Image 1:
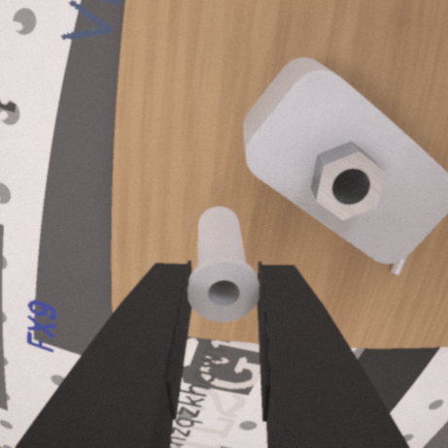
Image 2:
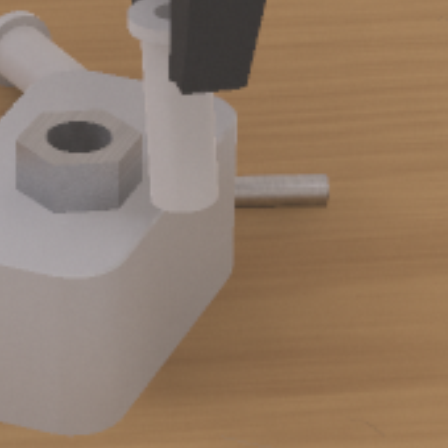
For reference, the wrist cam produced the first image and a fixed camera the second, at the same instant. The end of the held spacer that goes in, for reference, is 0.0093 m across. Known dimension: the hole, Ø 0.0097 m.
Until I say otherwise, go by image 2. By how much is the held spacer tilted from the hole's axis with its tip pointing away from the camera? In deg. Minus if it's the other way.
-2
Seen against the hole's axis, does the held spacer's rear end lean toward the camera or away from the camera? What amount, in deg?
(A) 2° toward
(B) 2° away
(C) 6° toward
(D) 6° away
B
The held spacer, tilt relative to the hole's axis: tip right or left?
Right
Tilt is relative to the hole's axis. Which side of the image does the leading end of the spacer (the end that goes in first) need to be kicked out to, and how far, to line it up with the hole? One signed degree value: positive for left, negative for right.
4°
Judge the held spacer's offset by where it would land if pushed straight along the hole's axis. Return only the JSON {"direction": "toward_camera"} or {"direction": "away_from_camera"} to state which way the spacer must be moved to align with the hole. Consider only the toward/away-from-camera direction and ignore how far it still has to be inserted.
{"direction": "away_from_camera"}
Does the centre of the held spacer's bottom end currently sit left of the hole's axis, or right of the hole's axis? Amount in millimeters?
15.0 mm right
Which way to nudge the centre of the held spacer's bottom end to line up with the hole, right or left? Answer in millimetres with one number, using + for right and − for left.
-15.0
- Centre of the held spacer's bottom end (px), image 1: (218, 225)
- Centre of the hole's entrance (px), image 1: (351, 186)
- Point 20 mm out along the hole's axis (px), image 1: (375, 226)
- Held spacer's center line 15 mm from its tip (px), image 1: (221, 257)
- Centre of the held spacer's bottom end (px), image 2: (184, 197)
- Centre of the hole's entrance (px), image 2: (79, 137)
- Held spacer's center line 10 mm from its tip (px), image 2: (180, 131)
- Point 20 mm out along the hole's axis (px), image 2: (80, 11)
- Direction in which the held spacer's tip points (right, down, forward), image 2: [0.07, 0.85, 0.52]
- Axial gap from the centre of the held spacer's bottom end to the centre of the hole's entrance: 6.4 mm
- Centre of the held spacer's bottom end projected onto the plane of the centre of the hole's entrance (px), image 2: (183, 238)
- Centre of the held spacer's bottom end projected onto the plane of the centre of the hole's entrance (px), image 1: (219, 212)
